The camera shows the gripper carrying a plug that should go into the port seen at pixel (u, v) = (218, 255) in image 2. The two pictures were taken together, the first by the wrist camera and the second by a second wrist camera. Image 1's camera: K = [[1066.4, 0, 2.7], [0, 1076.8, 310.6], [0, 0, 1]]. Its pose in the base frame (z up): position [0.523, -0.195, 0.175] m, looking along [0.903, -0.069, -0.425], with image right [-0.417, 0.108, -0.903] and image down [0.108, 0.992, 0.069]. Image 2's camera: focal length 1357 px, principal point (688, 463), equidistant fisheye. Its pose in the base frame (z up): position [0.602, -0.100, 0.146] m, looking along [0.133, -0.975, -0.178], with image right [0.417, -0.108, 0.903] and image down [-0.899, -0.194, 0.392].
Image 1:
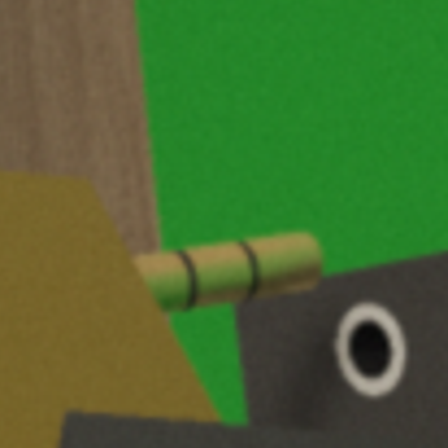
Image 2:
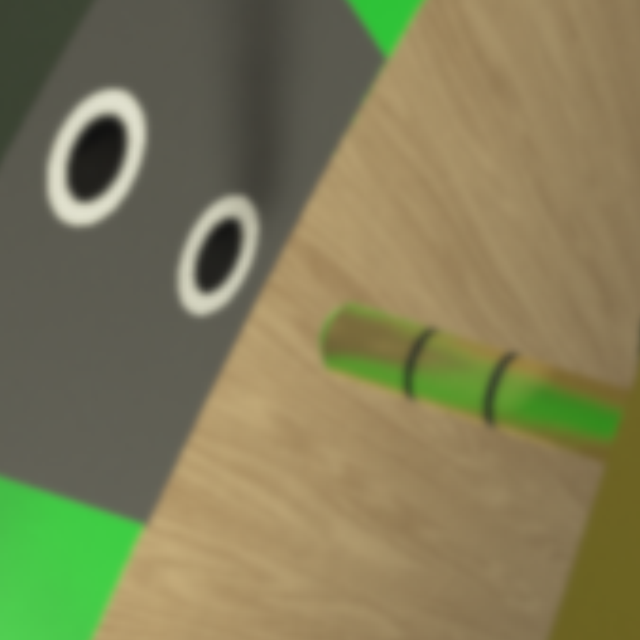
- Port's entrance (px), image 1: (369, 349)
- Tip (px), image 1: (311, 259)
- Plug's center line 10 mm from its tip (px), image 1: (234, 272)
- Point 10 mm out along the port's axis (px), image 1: (300, 357)
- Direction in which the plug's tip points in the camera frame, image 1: [0.92, -0.15, 0.35]
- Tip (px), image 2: (333, 335)
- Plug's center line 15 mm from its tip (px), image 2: (484, 384)
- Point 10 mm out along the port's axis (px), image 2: (316, 297)
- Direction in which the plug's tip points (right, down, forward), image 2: [-0.92, -0.30, 0.23]
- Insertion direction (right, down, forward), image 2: [-0.90, -0.39, 0.18]
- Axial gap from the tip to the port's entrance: 0.0077 m
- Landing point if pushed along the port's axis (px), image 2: (263, 304)
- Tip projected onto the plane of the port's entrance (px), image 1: (363, 256)
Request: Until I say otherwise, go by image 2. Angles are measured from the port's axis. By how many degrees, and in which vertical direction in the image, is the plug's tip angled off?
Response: 5° down
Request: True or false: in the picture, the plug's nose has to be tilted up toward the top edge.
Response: True
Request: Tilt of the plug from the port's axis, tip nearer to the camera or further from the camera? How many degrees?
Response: 3° further
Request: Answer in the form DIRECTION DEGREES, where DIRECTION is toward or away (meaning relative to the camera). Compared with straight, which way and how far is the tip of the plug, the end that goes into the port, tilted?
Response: away 3
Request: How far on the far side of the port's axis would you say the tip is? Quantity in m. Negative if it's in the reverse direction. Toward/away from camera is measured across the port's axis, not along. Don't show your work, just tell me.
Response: +0.0102
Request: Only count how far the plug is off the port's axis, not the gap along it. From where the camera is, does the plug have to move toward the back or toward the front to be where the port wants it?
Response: front
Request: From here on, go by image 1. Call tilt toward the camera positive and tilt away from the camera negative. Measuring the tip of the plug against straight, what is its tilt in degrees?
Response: +5°
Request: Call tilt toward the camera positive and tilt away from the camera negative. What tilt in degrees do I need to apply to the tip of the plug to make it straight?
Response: -5°
